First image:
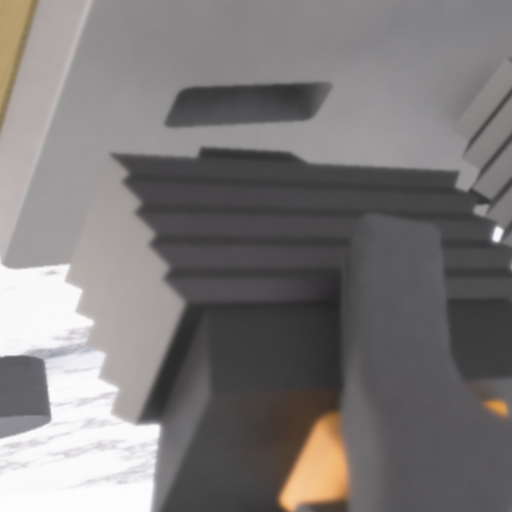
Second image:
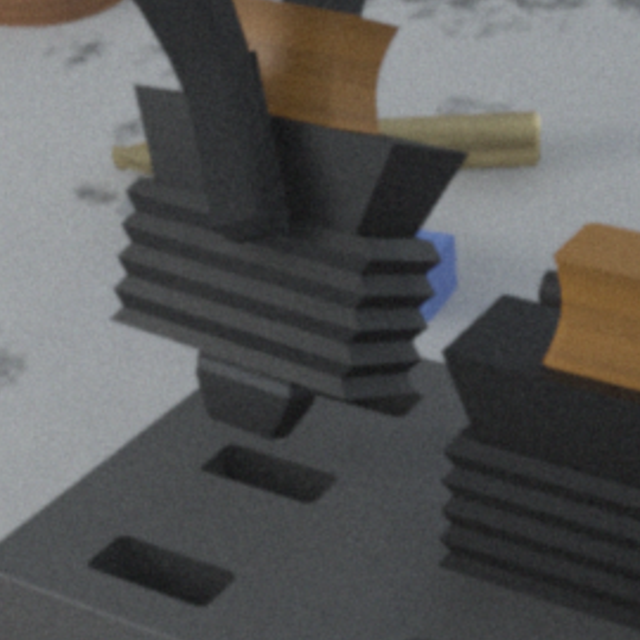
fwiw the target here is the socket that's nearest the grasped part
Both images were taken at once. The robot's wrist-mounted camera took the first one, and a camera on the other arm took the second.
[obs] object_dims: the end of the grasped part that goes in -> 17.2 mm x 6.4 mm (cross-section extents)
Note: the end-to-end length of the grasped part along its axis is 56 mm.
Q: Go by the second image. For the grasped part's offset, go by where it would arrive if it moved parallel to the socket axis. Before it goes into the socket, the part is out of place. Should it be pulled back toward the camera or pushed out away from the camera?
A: Pulled back
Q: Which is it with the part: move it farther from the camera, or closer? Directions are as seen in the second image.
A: Move it closer to the camera, 1 mm.
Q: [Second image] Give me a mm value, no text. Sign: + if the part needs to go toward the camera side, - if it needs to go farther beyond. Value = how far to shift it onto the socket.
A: 1
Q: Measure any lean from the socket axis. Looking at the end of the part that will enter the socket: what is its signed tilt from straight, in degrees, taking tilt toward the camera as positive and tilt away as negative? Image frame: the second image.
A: 17°
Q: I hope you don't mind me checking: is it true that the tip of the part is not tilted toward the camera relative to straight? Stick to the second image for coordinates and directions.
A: No
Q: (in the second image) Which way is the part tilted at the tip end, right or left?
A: Left
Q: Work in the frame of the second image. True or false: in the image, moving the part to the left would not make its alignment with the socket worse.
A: False
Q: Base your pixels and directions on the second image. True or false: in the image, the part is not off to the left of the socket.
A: False
